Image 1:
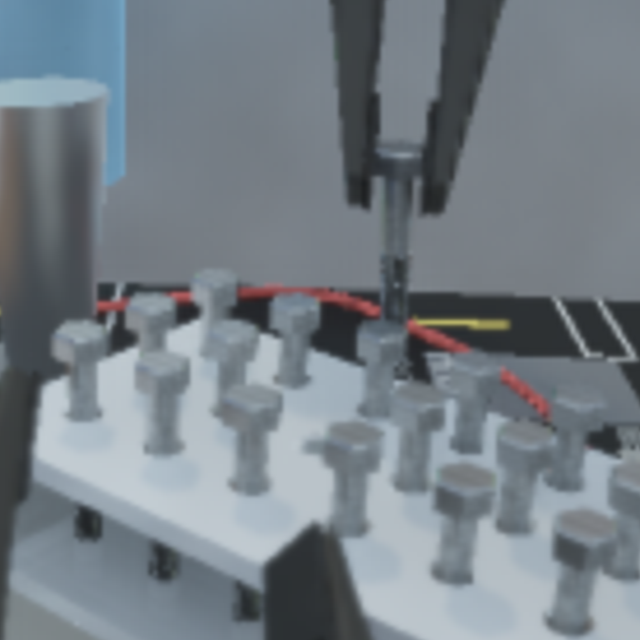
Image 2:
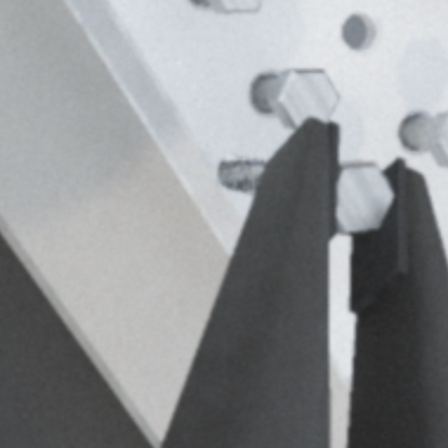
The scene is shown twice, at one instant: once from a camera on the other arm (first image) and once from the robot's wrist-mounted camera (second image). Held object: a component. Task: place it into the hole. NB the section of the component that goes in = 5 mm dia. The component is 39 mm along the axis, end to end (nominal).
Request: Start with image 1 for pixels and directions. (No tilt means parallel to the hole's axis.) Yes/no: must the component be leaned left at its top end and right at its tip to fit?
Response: no
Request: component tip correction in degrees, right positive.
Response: -2
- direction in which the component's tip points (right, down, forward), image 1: [0.04, 0.85, 0.53]
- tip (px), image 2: (232, 172)
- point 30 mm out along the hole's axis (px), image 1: (326, 263)
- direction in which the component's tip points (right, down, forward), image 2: [-0.45, -0.07, 0.89]
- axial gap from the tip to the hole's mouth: 3.6 mm
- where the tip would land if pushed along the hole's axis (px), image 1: (389, 380)
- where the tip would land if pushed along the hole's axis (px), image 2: (224, 169)
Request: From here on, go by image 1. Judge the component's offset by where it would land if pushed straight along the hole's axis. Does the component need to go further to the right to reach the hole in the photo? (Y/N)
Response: N
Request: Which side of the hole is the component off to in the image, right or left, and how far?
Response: Right, 11.2 mm
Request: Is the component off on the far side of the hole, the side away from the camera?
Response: Yes
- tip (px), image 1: (391, 361)
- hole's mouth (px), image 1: (317, 445)
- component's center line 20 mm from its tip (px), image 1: (395, 253)
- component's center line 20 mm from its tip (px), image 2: (292, 184)
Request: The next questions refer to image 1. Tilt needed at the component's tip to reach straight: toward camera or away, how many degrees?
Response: Toward, 3°
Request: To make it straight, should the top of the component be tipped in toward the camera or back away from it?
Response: It should be tipped 3 degrees back away from the camera.
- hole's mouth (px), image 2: (361, 31)
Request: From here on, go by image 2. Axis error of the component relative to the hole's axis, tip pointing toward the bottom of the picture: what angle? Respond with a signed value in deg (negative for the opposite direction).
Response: 2
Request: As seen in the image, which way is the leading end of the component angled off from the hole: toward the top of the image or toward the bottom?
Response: bottom
